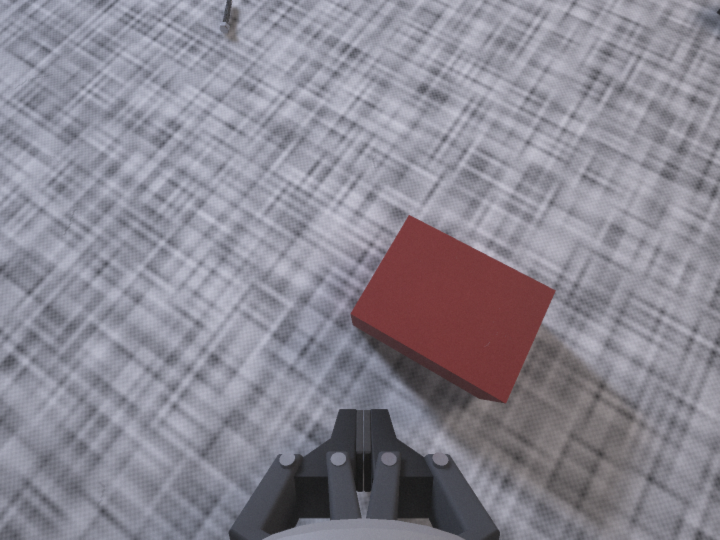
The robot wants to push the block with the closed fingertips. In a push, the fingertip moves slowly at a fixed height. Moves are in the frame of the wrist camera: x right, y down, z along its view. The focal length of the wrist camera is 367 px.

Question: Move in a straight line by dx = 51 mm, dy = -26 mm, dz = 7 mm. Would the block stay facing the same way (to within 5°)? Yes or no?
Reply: No
